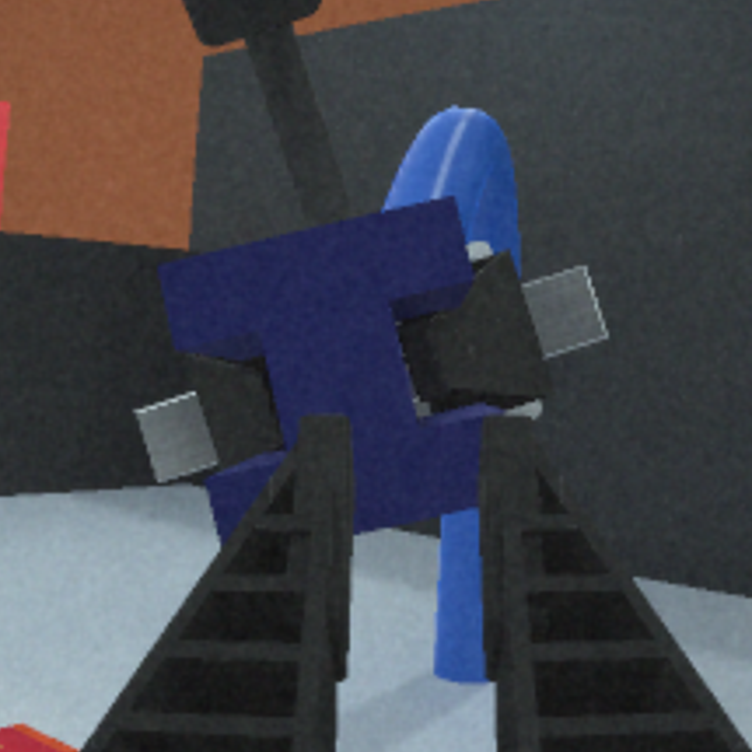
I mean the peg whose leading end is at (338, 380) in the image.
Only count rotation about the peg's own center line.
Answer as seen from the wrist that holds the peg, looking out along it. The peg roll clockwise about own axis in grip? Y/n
No
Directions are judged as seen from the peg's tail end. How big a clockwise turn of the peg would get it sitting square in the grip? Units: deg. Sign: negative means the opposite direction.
5
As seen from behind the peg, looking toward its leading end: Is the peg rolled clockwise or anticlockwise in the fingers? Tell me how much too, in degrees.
5 degrees anticlockwise
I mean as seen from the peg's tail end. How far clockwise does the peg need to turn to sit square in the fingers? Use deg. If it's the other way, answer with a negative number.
5
